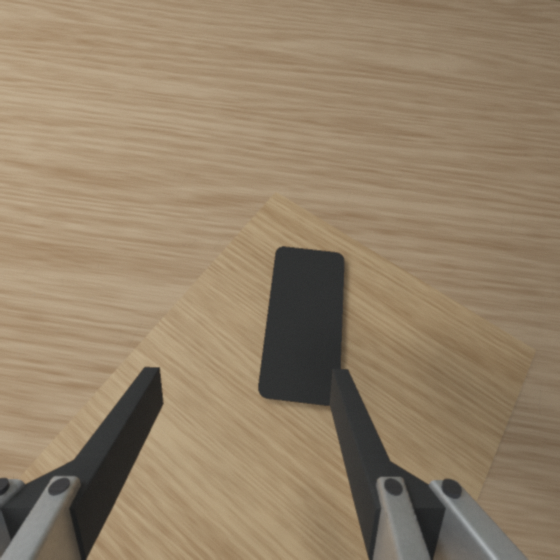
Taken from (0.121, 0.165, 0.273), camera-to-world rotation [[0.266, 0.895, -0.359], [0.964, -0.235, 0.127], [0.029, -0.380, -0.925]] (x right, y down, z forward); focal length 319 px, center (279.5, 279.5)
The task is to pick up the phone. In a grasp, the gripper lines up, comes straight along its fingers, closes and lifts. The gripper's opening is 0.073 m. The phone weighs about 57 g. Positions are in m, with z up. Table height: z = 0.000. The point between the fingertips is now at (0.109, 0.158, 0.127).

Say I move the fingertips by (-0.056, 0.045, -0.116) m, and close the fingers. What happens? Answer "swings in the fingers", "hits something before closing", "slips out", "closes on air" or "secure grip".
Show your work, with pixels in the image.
Open fingertips: (250, 314) and (335, 315)
Their height above the table: 0.011 m
Way in: a finger hits the phone at (342, 327).
Answer: hits something before closing
